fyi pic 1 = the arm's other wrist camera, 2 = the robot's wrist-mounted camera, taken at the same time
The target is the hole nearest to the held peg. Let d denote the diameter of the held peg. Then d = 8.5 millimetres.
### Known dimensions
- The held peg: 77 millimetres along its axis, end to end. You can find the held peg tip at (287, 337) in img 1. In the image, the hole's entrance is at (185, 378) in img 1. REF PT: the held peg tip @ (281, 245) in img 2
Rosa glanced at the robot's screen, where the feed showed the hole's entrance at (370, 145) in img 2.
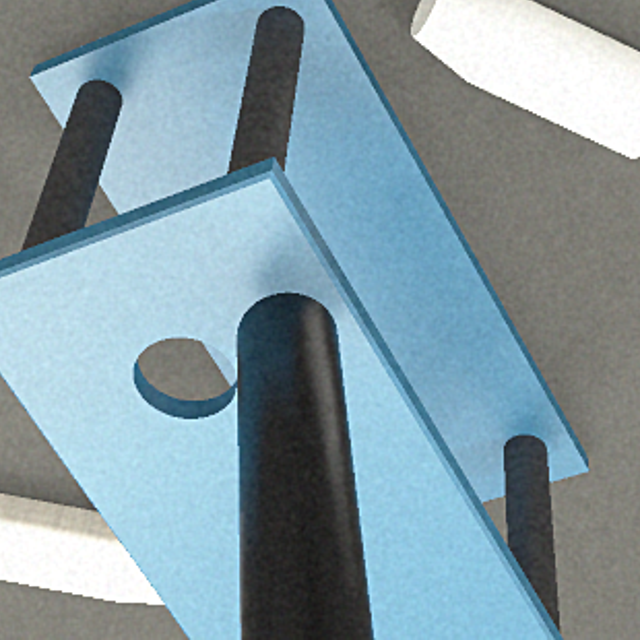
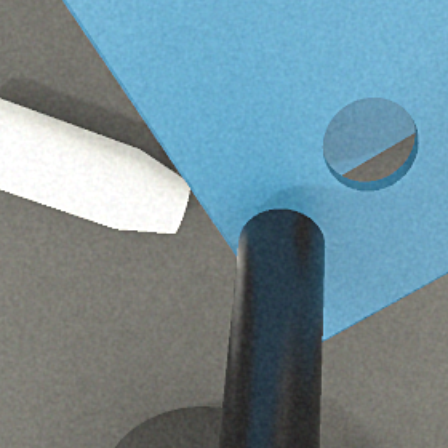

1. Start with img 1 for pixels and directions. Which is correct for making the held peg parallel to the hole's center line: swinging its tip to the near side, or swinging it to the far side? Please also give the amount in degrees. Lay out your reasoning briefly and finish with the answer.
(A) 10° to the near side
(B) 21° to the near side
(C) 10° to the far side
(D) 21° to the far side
If it were straight, the held peg would be seen about 41° from end-on
It's seen about 31° from end-on
Its back end leans 41 - 31 = 10° to the near side, so its tip points to the far side
Answer: A

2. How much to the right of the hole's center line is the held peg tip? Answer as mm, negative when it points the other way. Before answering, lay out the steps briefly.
Tip at (287, 337), hole at (185, 378)
Gap along the axis ≈ 3.1 mm
Pushed straight in, it lands at (290, 313)
Its miss has a component of 93.4 px right
Scale that way ≈ 11.54 px/mm
Offset = 93.4 / 11.54 = 8.1 mm
Answer: 8.1

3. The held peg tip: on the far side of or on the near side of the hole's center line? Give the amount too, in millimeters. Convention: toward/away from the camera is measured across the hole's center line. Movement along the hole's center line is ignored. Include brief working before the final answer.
Img 1: tip at (287, 337), hole at (185, 378)
Img 2: tip at (281, 245), hole at (370, 145)
Let g be the gap along the axis, d the offset away from img 1's camera, and s the offset to the right in img 1
s ≈ 8.1 mm
In img 1 it looks -4.9 mm out along the axis: 0.68 g + 0.73 d - 0.03 s = -4.9
In img 2 it looks 6.1 mm out along the axis: 0.39 g - 0.84 d - 0.37 s = 6.1
Solving: g = 3.2 mm, d = -9.3 mm
Answer: Near side, 9.3 mm

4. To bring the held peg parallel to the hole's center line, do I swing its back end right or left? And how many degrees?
Left, 5°
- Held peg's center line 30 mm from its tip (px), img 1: (302, 575)
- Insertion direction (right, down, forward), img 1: [0.12, -0.45, 0.89]
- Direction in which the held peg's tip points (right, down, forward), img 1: [0.00, -0.29, 0.96]
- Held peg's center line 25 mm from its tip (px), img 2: (270, 421)
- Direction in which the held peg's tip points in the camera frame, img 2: [0.03, -0.75, 0.66]
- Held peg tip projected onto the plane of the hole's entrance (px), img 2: (279, 231)

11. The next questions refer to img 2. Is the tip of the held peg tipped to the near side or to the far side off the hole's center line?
Near side

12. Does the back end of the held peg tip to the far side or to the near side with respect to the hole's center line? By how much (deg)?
Far side, 8°
